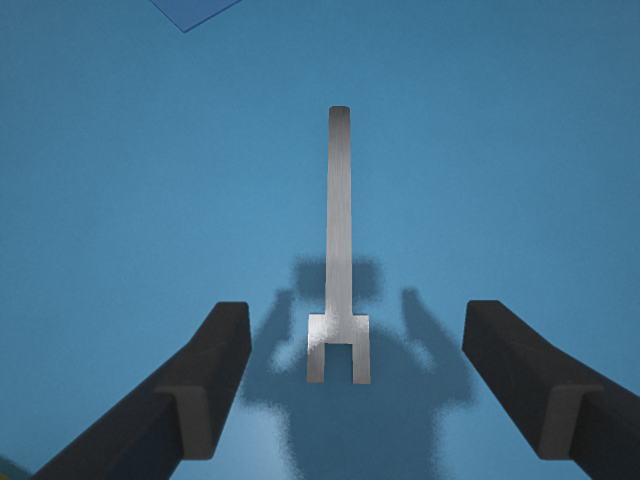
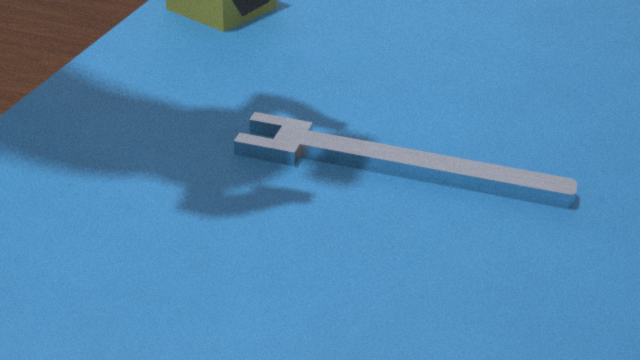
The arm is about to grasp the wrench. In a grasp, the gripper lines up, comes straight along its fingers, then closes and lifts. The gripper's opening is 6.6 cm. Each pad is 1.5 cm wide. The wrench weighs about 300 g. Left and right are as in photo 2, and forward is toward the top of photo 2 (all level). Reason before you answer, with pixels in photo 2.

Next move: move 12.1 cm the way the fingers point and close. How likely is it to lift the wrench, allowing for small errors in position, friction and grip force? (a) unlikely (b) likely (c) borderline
Open fingertips: (379, 182) and (400, 125)
Their height above the table: 1.0 cm
Way in: clear.
The fingers overlap it by 0.5 cm from their tips.
Width at the pads: 1.6 cm
Once gripped, the pads press on it head-on.
Weight: about 300 g
Center of mass: (387, 159)
The pads can hold that.
Answer: b
